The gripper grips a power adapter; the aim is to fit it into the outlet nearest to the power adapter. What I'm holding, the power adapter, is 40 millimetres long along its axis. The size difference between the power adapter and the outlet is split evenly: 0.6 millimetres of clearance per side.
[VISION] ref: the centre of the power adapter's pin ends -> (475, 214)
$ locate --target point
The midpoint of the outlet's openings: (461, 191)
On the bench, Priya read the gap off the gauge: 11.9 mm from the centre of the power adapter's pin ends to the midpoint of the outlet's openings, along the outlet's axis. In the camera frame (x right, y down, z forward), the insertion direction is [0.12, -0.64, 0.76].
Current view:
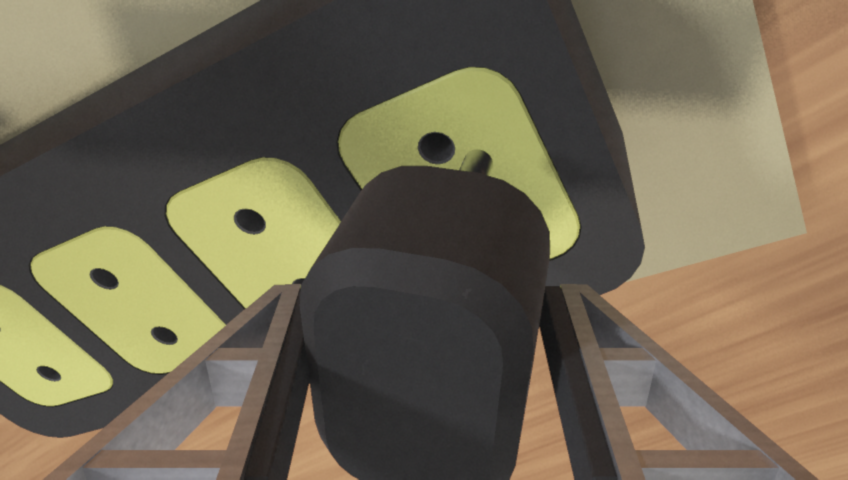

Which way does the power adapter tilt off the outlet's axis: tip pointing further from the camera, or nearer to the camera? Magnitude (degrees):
Further, 4°

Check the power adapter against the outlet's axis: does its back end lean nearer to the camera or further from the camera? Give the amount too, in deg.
Nearer, 4°

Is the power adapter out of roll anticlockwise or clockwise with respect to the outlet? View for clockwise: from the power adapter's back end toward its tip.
Clockwise

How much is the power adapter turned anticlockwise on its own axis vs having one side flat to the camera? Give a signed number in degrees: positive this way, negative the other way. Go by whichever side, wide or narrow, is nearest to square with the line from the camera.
13

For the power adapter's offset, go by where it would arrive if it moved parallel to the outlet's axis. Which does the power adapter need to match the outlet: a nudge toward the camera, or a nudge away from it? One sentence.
It needs a nudge away from the camera.

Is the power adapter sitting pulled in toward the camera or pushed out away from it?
Pulled in toward the camera, 4.4 mm.

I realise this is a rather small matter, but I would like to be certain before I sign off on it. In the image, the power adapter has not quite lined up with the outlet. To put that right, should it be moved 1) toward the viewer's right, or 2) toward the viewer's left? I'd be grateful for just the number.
2

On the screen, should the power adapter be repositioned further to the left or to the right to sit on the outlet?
It should be repositioned further to the left.

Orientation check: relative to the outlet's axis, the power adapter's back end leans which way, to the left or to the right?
Left

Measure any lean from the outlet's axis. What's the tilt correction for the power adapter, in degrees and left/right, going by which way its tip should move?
7° left

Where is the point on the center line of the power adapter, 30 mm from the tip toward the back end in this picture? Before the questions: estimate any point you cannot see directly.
(427, 346)

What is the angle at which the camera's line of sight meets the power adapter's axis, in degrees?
34°

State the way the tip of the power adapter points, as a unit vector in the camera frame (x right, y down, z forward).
[0.25, -0.56, 0.79]

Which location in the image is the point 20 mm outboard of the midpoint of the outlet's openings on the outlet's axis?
(450, 267)

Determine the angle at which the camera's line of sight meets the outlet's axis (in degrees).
36°

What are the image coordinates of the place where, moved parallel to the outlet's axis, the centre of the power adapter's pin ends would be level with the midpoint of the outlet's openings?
(480, 172)

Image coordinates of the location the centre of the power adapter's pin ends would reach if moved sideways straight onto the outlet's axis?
(455, 234)
